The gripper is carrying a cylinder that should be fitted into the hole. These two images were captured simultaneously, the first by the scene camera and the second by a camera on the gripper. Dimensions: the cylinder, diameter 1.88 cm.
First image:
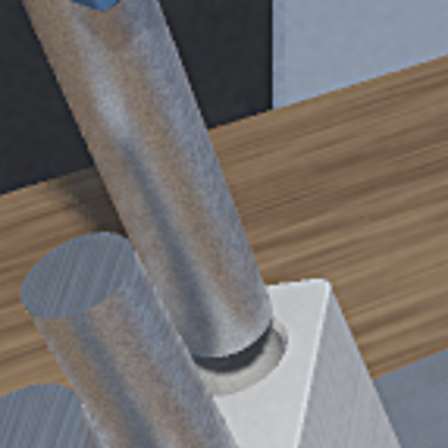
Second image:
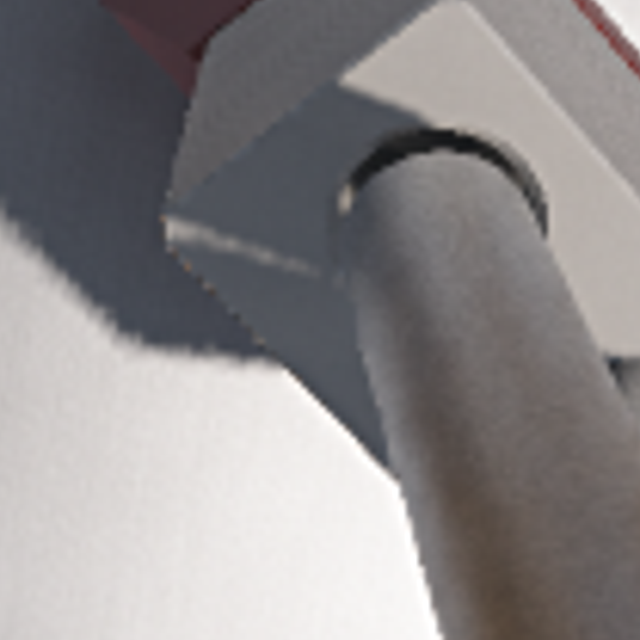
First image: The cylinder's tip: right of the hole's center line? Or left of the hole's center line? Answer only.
Right
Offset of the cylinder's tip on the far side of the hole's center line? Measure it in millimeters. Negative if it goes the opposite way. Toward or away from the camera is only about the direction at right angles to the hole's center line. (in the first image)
0.5
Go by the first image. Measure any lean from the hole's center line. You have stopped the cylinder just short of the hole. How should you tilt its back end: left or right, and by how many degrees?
Left, 3°
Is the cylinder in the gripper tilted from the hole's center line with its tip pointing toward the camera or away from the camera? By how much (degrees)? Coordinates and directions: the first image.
Away, 8 degrees
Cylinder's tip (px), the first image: (222, 317)
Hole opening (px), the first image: (232, 353)
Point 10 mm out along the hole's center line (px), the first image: (212, 315)
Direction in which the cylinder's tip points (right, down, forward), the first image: [0.25, 0.64, 0.73]
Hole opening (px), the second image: (436, 225)
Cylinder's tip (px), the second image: (437, 245)
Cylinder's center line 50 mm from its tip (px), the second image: (538, 513)
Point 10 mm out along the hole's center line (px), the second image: (437, 267)
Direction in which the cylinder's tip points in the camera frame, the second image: [-0.20, -0.35, 0.91]
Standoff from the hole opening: 8.2 mm
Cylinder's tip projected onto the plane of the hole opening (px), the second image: (436, 211)
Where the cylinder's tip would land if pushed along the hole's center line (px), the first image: (237, 348)
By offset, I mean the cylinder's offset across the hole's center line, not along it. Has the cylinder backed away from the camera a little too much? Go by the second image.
No
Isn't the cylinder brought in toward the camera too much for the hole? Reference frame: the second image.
Yes
